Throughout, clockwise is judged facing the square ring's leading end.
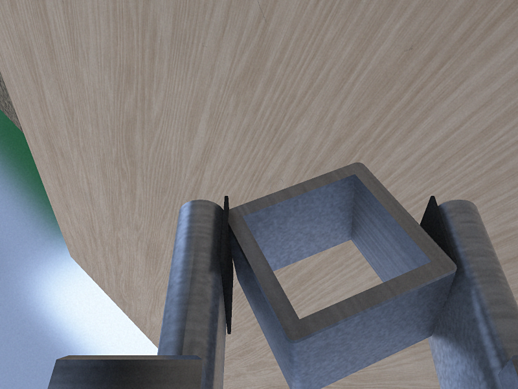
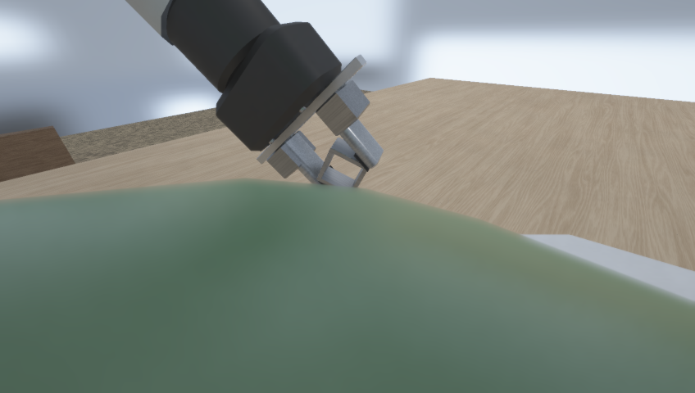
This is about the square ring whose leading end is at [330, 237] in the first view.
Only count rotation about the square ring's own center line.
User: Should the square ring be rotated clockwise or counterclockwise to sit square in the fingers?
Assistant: Clockwise
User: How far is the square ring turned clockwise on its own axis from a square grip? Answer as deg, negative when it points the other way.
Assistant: -22.9
